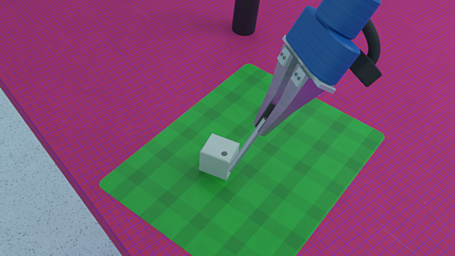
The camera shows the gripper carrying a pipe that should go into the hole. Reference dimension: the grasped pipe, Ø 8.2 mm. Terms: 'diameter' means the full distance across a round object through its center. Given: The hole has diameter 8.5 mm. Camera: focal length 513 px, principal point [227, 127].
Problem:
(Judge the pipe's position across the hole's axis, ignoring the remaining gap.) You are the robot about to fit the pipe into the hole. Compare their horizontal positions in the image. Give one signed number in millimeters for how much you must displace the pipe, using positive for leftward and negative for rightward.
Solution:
+9.2 mm
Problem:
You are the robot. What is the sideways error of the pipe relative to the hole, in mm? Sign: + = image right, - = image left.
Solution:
+9.2 mm
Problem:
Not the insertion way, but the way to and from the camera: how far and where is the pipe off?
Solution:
28.9 mm too close to the camera
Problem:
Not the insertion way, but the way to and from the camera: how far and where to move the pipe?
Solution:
28.9 mm farther from the camera
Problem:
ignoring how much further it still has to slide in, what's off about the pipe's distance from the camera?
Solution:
it's too close
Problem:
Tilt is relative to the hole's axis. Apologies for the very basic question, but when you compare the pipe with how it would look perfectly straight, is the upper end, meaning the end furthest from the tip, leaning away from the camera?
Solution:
Yes
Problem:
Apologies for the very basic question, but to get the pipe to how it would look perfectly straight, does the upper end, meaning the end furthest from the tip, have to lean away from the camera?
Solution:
No
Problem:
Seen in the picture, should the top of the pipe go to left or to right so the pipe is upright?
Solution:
left
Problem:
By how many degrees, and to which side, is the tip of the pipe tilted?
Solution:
25.0° to the left
